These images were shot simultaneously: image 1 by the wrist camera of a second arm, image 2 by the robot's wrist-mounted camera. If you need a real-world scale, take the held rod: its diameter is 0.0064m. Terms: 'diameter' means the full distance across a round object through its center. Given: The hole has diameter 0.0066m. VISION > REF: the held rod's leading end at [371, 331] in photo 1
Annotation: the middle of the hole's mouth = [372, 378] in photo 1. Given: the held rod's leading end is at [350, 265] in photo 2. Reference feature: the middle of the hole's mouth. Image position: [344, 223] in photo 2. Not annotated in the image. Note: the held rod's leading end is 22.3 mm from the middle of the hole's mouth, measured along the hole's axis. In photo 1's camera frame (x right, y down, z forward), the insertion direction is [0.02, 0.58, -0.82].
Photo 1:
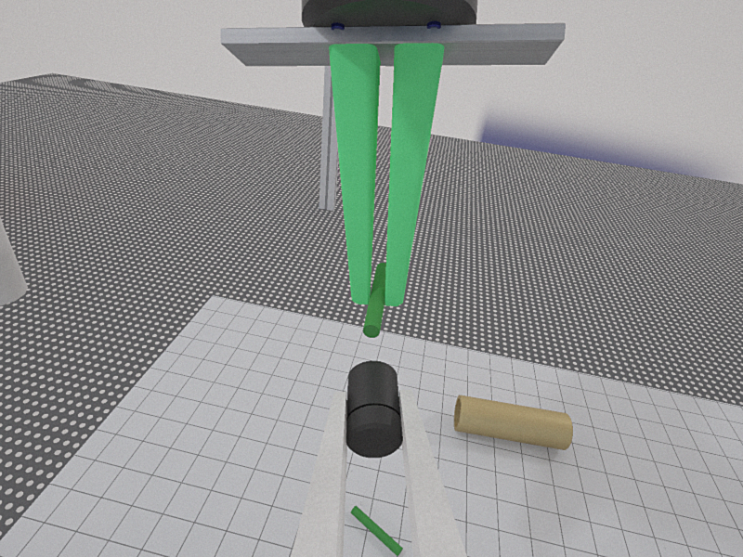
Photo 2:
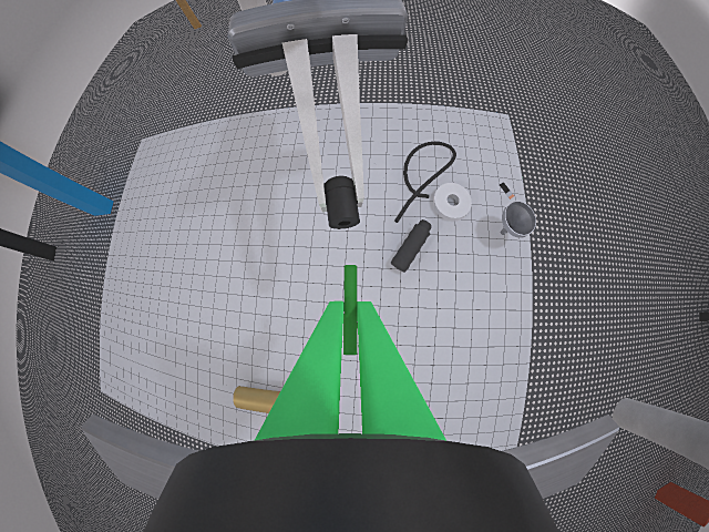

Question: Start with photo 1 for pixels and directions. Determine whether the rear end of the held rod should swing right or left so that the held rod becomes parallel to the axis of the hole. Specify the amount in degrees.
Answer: 8° left
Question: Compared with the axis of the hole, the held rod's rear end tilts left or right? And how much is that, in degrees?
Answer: 8° right
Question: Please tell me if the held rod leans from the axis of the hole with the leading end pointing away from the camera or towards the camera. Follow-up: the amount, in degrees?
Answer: 1° towards
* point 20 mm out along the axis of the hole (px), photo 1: [371, 335]
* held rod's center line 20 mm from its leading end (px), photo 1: [377, 298]
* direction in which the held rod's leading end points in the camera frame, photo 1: [-0.12, 0.56, -0.82]
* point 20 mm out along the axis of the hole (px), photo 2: [350, 261]
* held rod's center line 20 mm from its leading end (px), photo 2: [350, 307]
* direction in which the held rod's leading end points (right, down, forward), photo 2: [0.00, -0.98, 0.20]
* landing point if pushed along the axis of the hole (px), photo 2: [344, 223]
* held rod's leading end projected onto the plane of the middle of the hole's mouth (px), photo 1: [372, 378]
